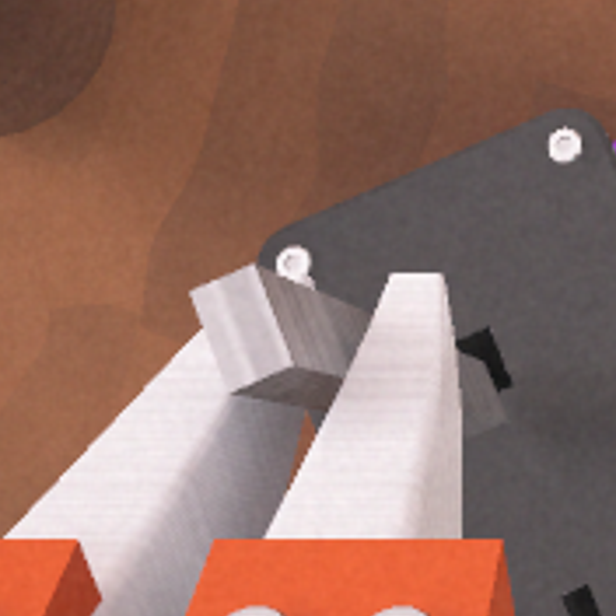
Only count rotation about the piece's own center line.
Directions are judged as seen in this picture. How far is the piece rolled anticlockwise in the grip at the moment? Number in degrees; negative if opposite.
24
